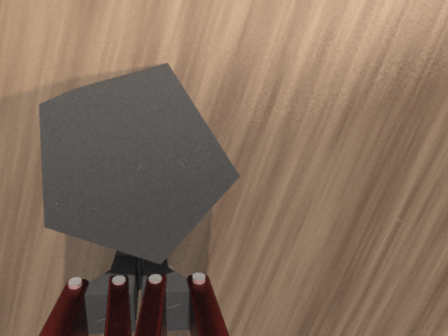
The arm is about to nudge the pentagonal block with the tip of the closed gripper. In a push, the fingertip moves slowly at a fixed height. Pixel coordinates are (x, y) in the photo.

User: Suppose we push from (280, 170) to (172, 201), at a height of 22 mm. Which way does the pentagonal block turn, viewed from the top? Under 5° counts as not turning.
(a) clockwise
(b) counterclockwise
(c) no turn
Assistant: a
